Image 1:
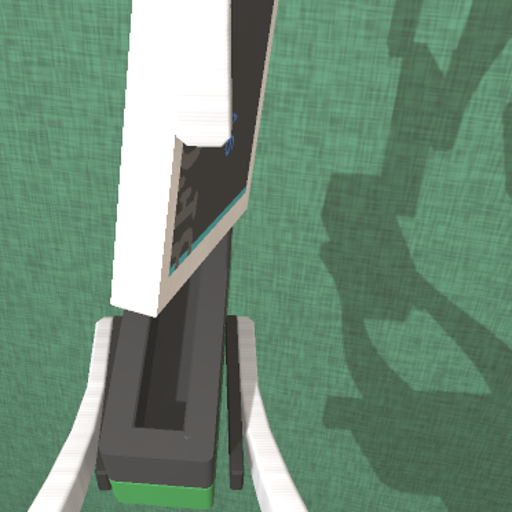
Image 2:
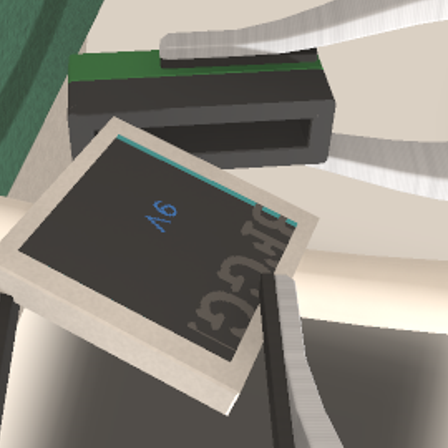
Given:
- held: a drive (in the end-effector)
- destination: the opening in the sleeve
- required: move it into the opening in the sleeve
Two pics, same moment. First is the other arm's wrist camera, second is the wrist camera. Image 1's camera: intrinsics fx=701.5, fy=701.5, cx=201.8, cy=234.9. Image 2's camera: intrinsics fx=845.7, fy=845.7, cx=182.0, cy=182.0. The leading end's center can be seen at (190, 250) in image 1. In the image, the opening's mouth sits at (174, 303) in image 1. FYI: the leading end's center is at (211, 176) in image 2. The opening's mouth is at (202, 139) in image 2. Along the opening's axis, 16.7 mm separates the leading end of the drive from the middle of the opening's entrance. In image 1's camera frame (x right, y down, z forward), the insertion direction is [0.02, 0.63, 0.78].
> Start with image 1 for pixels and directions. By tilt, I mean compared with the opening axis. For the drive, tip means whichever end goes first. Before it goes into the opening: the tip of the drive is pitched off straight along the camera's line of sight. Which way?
Toward the lens
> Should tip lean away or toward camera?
away
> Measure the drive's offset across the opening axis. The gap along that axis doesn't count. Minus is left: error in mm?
3.4 mm
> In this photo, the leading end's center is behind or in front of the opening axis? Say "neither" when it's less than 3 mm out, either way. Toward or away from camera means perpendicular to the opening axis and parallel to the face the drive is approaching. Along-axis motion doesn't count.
neither
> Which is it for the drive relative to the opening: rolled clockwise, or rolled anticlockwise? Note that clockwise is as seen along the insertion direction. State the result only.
clockwise
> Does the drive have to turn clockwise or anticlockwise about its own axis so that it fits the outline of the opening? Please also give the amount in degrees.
15° anticlockwise
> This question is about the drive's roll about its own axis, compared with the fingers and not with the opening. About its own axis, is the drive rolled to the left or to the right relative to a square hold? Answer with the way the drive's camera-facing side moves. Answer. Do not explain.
left
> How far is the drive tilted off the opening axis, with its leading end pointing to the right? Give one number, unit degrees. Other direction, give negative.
-9
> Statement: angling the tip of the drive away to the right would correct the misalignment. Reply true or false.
true
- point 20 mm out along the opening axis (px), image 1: (169, 237)
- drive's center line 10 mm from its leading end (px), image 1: (196, 195)
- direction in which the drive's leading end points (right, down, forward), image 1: [-0.12, 0.91, 0.40]
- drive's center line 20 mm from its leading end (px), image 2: (173, 233)
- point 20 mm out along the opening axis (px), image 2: (212, 199)
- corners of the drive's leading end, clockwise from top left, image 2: (116, 117), (317, 217), (307, 237), (110, 138)
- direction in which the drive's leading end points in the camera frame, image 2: [0.38, -0.55, 0.74]
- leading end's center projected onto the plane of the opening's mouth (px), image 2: (202, 127)
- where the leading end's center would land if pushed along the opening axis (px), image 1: (192, 304)
